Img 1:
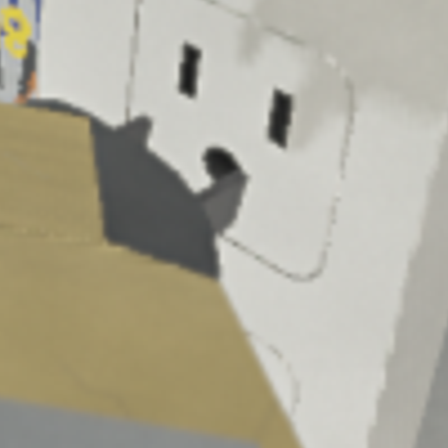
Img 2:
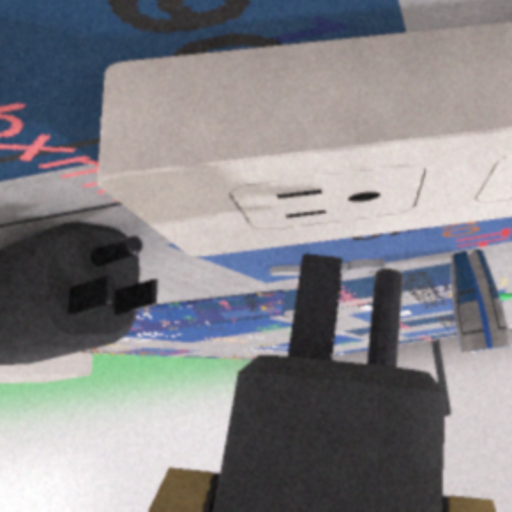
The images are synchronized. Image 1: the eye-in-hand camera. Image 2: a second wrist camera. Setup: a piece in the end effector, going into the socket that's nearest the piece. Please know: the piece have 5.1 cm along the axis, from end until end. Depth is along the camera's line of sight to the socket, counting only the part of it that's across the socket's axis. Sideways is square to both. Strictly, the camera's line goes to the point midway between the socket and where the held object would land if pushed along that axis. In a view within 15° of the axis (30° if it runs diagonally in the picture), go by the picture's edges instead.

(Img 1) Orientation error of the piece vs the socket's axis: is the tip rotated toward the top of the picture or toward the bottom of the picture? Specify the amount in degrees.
Down, 6°
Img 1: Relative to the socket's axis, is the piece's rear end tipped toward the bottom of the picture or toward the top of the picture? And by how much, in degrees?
Up, 6°
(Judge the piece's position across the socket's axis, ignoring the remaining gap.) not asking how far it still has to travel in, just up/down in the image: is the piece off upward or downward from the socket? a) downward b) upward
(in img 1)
a
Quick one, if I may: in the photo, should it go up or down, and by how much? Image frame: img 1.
Up, 3.3 mm
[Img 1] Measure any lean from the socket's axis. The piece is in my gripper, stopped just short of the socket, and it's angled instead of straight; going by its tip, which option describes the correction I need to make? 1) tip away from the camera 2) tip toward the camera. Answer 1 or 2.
2
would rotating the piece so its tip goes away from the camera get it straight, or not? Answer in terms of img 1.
no
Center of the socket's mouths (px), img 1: [228, 129]
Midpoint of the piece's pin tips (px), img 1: [178, 206]
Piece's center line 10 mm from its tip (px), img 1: [126, 236]
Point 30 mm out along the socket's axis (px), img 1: [58, 259]
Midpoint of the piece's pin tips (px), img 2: [354, 267]
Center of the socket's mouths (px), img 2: [331, 201]
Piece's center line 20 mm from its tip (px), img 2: [340, 401]
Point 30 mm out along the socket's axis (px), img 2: [351, 386]
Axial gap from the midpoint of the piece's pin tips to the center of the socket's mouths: 12.4 mm
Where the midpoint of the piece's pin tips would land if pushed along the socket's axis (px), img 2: [346, 195]
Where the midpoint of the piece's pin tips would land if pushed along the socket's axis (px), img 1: [241, 155]
